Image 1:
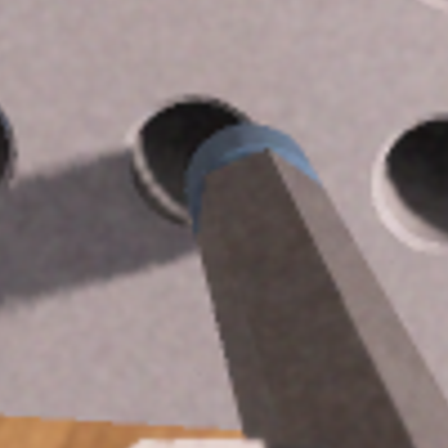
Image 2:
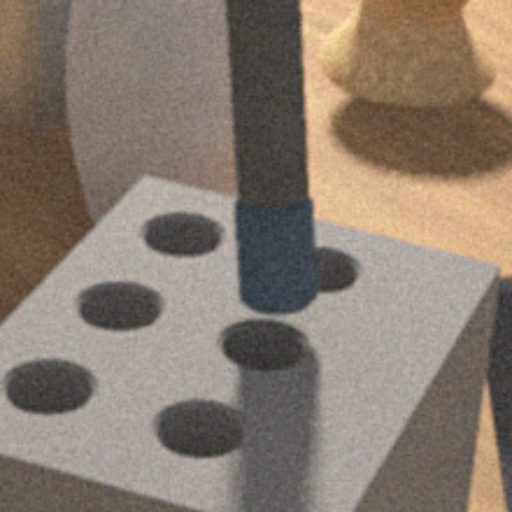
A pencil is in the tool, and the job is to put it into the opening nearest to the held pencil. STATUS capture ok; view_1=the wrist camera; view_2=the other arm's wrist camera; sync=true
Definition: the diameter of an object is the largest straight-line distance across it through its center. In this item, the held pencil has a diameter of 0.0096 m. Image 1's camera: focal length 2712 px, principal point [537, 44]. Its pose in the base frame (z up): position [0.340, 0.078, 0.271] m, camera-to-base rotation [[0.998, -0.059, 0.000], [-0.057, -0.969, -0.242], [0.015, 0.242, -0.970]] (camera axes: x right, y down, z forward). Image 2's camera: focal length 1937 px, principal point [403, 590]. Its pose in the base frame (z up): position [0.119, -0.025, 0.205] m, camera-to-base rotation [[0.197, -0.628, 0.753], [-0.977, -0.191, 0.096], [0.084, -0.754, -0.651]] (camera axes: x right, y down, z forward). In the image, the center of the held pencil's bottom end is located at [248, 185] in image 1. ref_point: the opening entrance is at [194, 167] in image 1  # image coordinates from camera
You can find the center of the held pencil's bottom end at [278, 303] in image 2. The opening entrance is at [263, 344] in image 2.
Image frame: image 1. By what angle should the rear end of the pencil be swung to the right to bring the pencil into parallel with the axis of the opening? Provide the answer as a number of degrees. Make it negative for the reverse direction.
-5

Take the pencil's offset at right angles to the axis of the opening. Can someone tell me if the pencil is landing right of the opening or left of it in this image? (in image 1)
It's landing right of it.

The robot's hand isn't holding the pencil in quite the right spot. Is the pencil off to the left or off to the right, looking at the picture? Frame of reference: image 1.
It's off to the right.

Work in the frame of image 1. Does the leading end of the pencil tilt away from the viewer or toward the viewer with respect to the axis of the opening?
away

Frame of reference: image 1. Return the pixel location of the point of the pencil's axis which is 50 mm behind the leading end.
[300, 315]

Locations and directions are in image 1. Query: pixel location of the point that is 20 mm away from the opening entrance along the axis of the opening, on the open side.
[163, 249]

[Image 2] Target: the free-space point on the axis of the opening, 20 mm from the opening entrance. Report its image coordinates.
[269, 199]

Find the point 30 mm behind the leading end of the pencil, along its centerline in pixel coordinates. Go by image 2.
[266, 59]

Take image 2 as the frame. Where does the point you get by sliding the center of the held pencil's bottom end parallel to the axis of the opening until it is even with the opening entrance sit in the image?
[277, 326]

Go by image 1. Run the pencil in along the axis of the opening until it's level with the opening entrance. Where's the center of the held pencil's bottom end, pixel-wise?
[252, 172]

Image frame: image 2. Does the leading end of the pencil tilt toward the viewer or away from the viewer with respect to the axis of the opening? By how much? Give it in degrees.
toward, 11°

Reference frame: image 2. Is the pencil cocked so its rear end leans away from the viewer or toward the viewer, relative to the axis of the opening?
away
